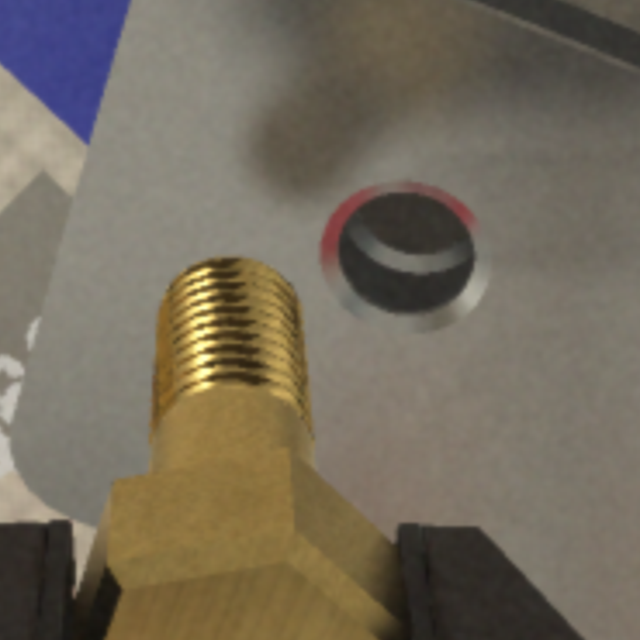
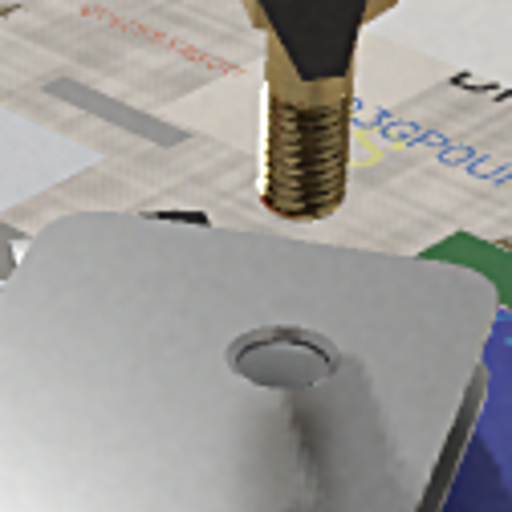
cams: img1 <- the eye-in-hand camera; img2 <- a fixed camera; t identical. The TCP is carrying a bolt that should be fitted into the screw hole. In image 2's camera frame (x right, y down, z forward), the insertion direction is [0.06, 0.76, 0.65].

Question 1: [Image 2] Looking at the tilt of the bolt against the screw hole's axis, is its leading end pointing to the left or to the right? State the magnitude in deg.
0°

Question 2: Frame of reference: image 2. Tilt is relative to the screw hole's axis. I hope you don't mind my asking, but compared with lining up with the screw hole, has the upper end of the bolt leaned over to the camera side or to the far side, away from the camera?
Camera side

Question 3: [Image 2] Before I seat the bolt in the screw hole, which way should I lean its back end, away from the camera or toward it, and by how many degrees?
Away from the camera, by 11 degrees.

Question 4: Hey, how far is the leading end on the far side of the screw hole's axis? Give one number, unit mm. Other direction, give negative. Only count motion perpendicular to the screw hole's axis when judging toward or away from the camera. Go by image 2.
17

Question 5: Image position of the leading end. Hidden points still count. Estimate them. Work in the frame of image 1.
(229, 315)

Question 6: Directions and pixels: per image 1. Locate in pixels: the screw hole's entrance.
(405, 259)

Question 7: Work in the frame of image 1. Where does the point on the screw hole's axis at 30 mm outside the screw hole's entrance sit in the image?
(379, 383)

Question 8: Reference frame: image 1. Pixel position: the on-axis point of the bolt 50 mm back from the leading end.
(234, 616)

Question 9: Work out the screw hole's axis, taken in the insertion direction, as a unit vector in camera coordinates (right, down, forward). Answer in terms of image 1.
[0.22, -0.60, 0.77]

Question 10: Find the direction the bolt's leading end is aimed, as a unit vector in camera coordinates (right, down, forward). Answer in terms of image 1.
[0.02, -0.62, 0.78]

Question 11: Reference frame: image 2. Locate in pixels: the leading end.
(302, 194)

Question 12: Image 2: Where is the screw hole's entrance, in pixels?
(283, 356)

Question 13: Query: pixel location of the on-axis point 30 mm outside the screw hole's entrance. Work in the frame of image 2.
(292, 212)

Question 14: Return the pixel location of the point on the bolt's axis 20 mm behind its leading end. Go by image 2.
(307, 107)

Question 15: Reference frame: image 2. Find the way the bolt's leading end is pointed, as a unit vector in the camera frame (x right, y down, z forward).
[0.09, 0.62, 0.78]

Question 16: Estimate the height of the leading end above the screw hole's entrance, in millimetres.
24 mm

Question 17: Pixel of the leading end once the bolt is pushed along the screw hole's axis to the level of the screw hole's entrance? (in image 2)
(294, 306)

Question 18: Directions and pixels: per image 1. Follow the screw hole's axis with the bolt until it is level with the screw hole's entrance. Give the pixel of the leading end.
(265, 225)

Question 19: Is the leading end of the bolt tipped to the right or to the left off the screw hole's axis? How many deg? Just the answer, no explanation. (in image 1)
left, 11°
